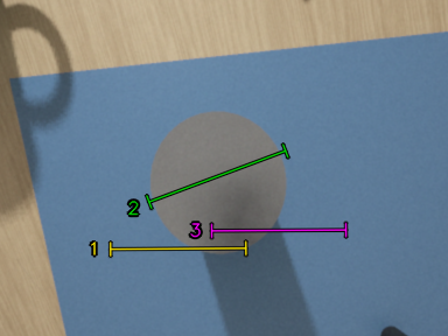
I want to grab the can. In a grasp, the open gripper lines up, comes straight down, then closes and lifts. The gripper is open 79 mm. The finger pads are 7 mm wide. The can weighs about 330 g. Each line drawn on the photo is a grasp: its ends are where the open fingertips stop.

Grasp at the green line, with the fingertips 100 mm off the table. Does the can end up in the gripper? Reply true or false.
true
